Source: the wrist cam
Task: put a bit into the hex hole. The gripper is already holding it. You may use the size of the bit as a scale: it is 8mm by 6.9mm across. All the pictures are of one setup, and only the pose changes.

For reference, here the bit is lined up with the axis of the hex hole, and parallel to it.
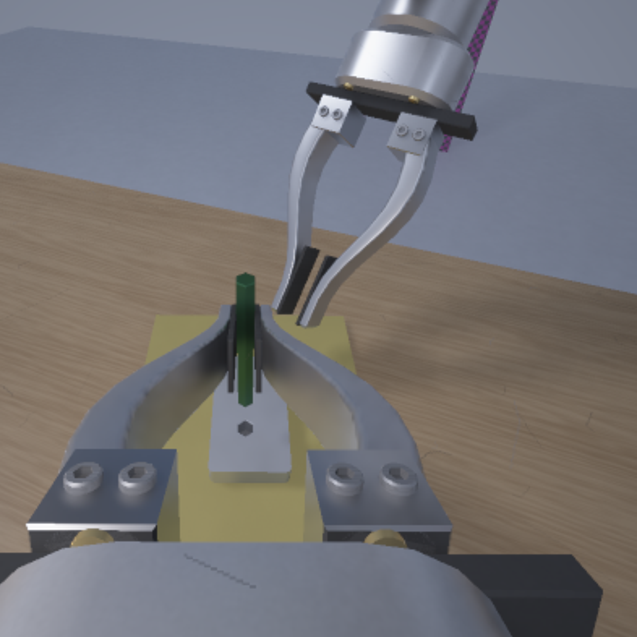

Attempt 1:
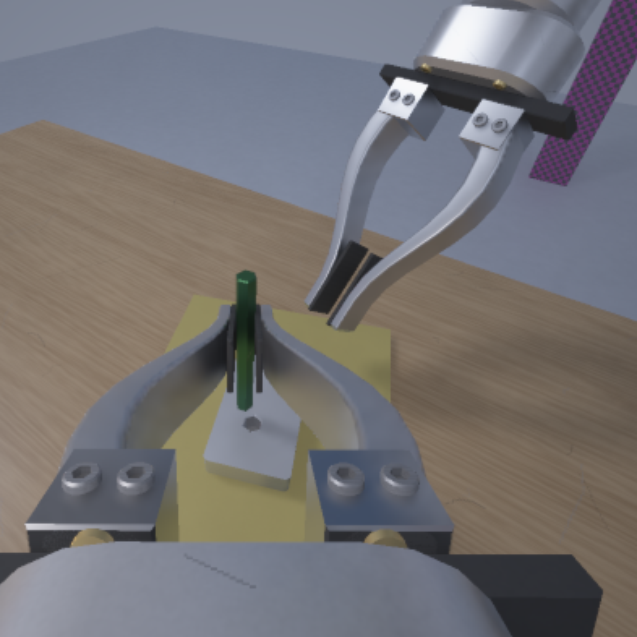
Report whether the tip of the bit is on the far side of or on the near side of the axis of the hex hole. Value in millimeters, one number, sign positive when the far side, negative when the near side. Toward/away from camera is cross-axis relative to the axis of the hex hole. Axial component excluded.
4

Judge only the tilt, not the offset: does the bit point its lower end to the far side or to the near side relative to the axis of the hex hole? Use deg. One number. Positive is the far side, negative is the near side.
-2

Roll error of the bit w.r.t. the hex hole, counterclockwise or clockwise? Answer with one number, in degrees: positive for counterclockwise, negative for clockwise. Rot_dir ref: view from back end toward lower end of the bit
23

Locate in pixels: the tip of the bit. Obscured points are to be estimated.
(244, 404)

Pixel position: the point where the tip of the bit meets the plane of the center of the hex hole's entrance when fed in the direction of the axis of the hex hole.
(244, 416)

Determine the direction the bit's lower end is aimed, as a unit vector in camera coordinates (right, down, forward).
[-0.02, 0.78, 0.63]

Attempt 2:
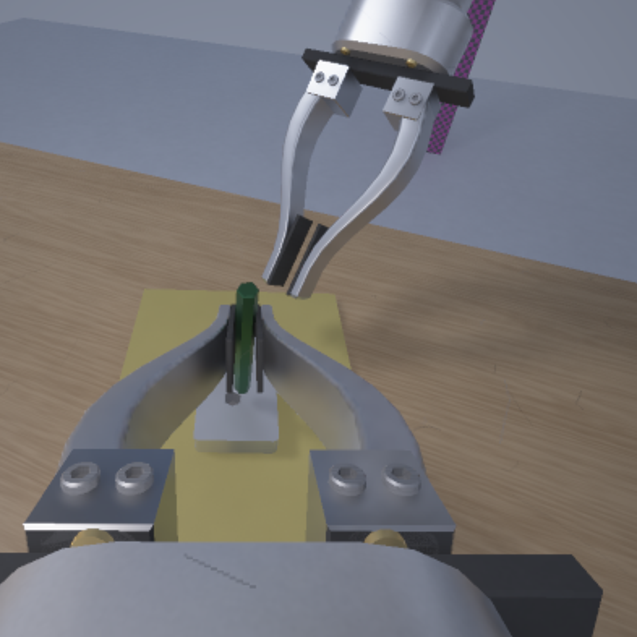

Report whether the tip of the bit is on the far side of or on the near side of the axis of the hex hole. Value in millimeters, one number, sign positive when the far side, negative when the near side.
0

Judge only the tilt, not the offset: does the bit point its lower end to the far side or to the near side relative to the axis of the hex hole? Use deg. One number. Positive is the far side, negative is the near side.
9

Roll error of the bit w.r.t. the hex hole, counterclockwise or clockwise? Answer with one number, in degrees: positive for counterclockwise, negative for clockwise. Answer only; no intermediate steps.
-24

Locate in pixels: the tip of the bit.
(242, 387)

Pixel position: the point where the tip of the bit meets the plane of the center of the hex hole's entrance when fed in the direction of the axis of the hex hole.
(241, 398)

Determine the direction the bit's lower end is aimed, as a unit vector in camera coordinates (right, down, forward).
[-0.04, 0.64, 0.77]

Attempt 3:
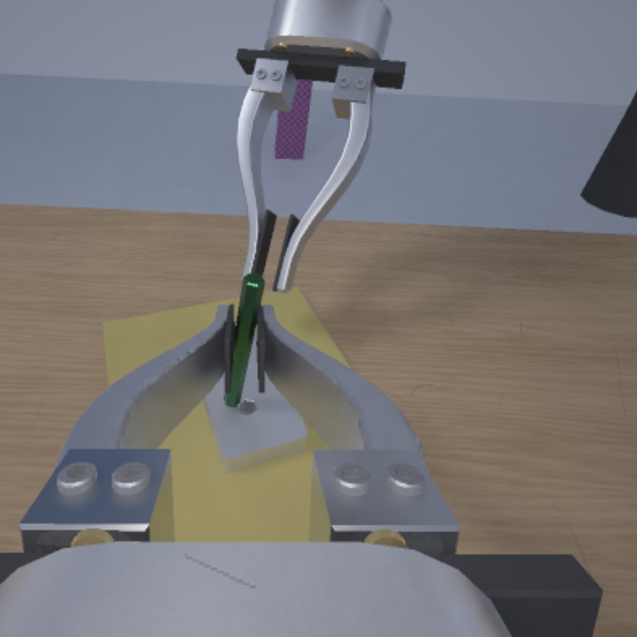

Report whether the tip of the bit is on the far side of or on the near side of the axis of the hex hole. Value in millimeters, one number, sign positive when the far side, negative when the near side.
1

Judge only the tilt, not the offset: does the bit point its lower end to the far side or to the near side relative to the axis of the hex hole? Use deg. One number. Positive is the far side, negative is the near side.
3

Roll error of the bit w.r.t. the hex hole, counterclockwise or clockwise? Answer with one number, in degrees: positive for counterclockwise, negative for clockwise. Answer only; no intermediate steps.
0

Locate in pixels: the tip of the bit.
(231, 401)

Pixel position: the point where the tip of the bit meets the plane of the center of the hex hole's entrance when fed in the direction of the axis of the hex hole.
(231, 405)

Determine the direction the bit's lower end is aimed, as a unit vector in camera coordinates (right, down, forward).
[-0.13, 0.75, 0.65]

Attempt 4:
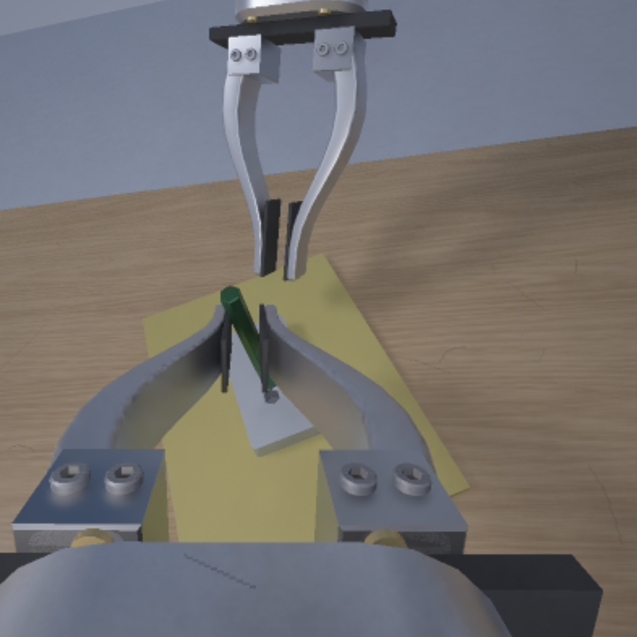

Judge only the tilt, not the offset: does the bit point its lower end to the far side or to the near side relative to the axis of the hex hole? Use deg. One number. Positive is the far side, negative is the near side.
3

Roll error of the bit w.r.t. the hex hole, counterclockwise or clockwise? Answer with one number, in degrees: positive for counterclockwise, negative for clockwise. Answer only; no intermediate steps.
-17

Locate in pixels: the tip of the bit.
(270, 382)

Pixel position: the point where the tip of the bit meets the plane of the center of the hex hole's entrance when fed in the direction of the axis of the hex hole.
(274, 394)

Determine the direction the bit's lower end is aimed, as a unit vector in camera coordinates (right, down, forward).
[0.23, 0.59, 0.78]

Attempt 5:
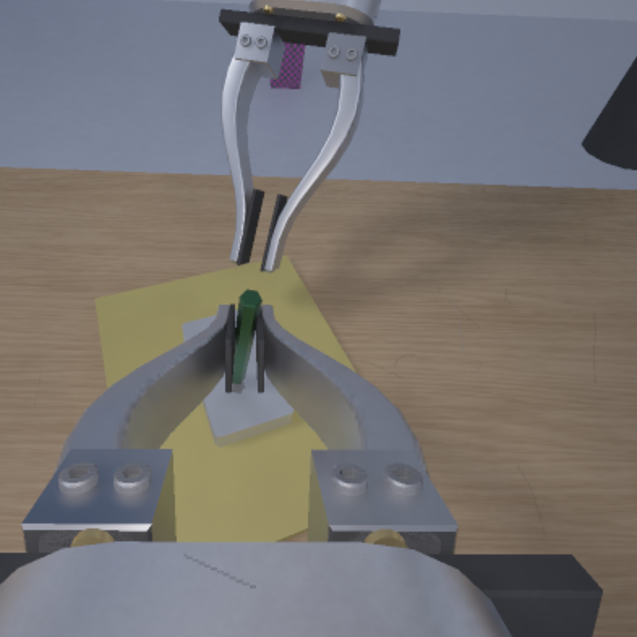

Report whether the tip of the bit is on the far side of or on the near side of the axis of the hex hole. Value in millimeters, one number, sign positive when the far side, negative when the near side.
2

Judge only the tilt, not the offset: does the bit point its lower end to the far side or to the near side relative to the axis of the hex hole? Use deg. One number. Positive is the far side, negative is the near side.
10

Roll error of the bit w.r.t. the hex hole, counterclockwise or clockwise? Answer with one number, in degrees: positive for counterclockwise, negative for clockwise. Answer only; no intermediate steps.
4

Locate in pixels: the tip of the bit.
(236, 377)

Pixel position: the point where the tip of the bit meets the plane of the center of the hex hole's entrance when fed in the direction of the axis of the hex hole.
(236, 382)

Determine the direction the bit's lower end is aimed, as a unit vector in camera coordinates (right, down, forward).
[-0.09, 0.54, 0.83]

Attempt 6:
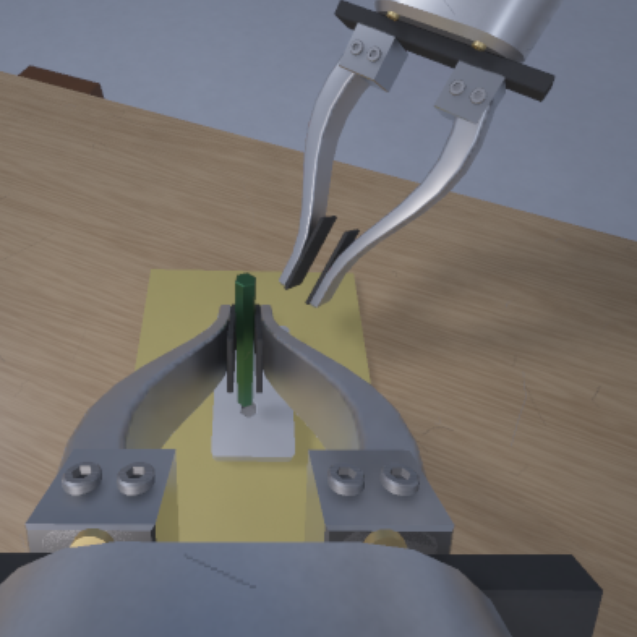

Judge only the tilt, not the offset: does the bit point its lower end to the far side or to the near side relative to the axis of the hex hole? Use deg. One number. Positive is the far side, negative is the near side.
-15

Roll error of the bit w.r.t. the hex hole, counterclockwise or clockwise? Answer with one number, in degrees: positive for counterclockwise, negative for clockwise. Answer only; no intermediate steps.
-10

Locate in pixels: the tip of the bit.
(245, 400)

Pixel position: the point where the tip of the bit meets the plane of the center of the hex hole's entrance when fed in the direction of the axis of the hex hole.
(245, 408)

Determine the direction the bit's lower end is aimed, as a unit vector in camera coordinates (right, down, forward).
[-0.01, 0.75, 0.67]

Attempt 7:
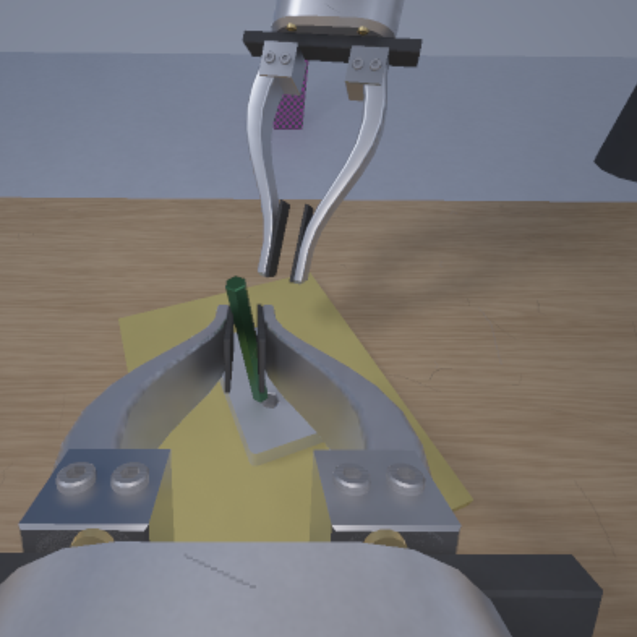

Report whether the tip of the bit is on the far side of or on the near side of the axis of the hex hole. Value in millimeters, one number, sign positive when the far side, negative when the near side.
1

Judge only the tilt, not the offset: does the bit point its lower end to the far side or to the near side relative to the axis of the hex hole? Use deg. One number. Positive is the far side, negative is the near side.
3

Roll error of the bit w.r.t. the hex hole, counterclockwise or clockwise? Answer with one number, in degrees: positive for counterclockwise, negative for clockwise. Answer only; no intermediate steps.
-20

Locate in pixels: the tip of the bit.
(260, 395)

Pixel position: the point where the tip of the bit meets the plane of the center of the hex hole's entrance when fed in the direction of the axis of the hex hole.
(260, 398)

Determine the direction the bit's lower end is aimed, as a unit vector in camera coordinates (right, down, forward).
[0.13, 0.70, 0.70]
